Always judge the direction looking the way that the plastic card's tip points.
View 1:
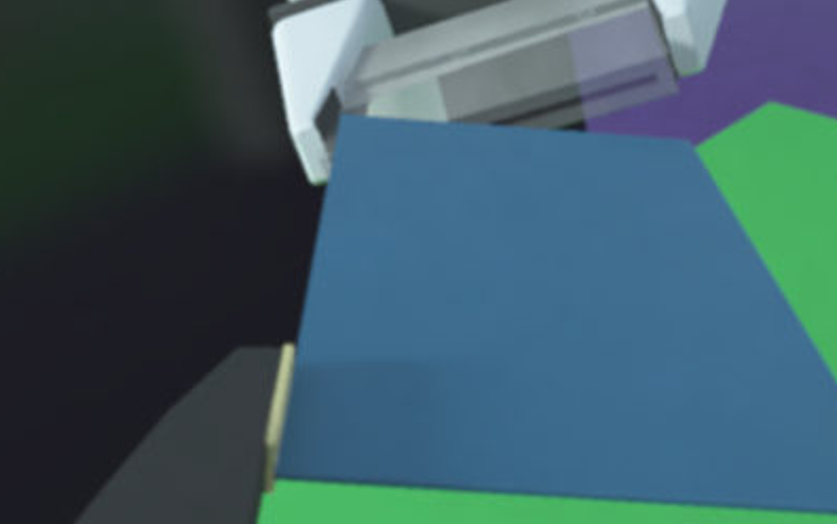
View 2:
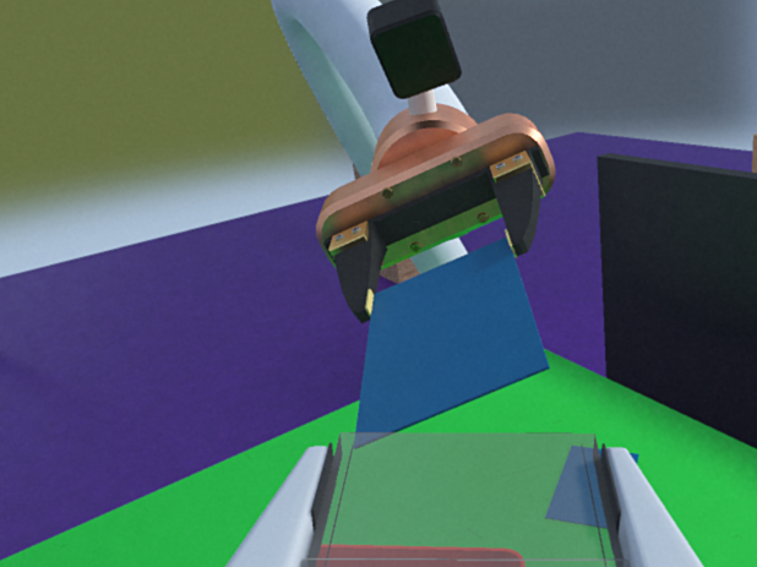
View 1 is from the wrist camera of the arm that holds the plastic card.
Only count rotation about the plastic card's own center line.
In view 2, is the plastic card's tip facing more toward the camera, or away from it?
Toward
